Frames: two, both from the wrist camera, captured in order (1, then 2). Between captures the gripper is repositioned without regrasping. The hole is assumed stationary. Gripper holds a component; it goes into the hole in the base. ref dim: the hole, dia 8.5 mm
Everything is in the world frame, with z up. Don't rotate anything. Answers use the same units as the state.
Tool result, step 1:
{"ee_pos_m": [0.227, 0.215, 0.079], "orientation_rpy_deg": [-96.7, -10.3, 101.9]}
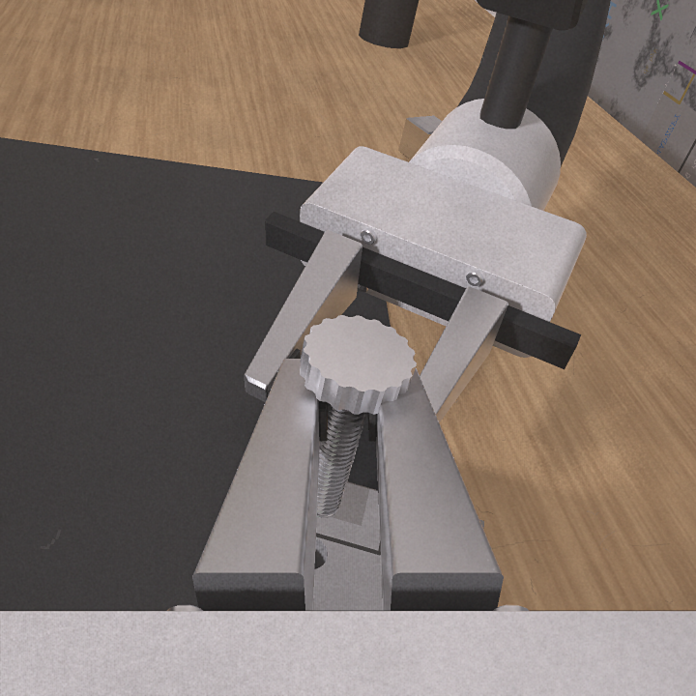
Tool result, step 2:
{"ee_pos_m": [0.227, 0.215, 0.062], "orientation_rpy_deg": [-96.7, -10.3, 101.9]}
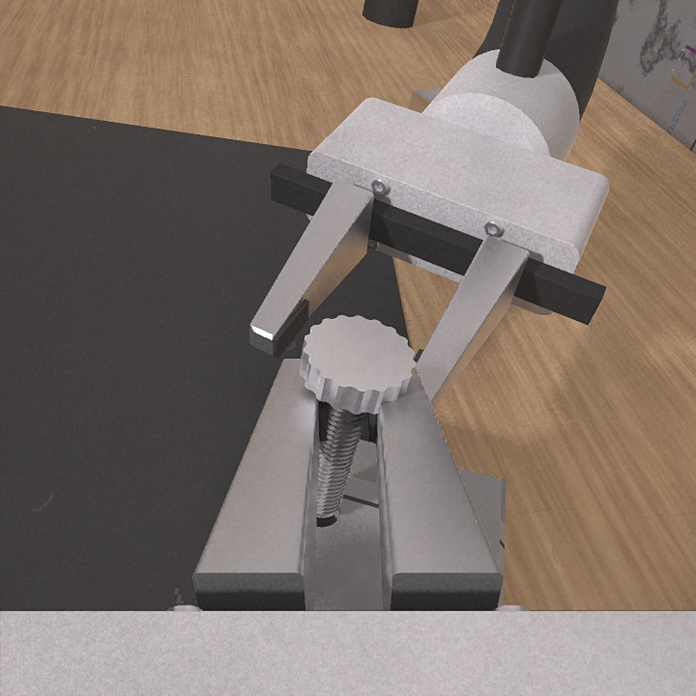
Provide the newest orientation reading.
[-96.7, -10.3, 101.9]
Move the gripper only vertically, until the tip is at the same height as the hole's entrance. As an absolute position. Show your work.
Now at [0.227, 0.215, 0.062]
Move by [0.000, 0.000, -0.002]
x: 0.227 + 0.000 = 0.227
y: 0.215 + 0.000 = 0.215
z: 0.062 - 0.002 = 0.060
Final answer: [0.227, 0.215, 0.060]
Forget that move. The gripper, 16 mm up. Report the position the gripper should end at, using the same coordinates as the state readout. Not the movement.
[0.227, 0.215, 0.078]
